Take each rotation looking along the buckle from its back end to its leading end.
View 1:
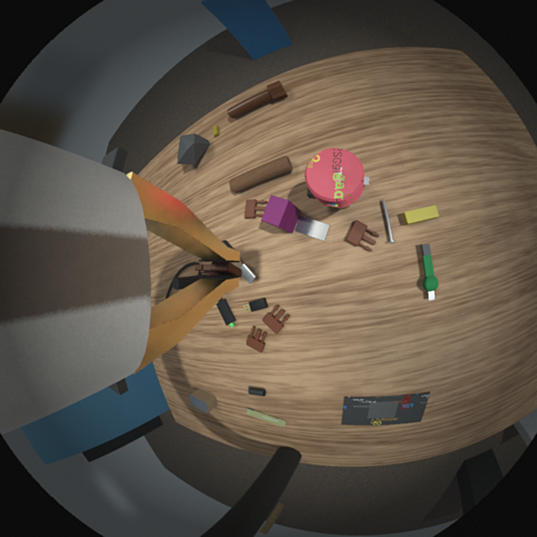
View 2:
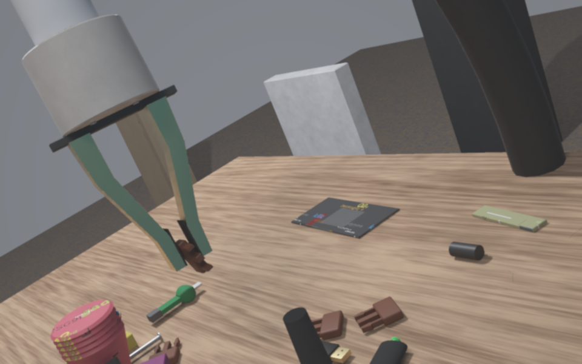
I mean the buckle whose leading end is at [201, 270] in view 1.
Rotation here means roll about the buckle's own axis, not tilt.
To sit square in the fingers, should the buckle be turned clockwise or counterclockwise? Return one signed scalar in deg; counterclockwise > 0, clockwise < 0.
14.7
